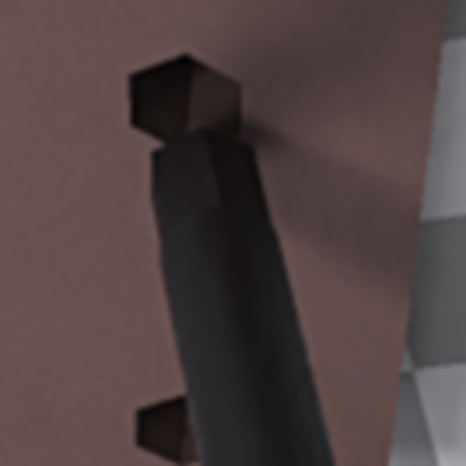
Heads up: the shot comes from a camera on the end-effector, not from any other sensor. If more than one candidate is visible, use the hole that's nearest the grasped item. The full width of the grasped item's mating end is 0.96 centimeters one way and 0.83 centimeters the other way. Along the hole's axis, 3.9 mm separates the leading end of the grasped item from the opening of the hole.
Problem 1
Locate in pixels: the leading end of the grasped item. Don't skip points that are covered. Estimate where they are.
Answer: (200, 167)
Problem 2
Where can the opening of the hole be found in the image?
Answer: (185, 105)
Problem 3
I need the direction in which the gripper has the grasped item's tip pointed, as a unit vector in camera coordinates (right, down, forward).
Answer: [-0.24, -0.79, 0.56]
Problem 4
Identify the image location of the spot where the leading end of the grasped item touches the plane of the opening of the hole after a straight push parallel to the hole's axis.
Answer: (203, 136)
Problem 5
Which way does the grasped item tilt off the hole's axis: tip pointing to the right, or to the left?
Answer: Left
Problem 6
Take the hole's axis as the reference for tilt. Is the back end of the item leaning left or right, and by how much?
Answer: Right, 12°
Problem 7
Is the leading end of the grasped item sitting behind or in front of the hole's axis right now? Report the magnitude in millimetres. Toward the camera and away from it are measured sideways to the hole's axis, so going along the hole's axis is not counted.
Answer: 3.0 mm behind
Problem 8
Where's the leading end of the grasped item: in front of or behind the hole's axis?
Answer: Behind
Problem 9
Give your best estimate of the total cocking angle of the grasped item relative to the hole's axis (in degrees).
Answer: 12
